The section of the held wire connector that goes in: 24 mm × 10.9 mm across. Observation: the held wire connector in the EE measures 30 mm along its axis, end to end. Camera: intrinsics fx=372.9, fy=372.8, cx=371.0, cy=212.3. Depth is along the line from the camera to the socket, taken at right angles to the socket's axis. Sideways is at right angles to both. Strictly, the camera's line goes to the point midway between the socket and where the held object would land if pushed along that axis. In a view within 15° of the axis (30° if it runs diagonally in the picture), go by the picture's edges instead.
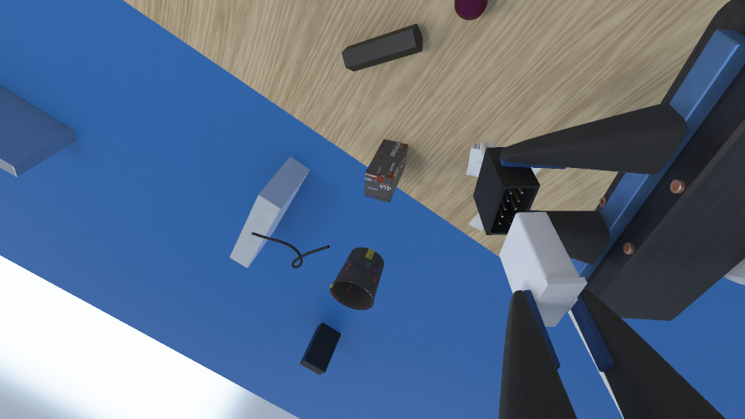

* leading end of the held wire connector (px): (521, 234)
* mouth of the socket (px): (511, 211)
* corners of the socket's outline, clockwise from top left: (505, 188), (535, 188), (516, 232), (489, 233)
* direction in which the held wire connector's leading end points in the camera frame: [-0.04, -0.71, 0.70]
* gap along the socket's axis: 11.8 mm
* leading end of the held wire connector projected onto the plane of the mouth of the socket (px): (511, 211)

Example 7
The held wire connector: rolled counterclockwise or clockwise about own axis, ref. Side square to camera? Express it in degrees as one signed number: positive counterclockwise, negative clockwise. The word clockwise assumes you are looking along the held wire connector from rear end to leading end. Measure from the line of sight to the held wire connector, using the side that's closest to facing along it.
-30
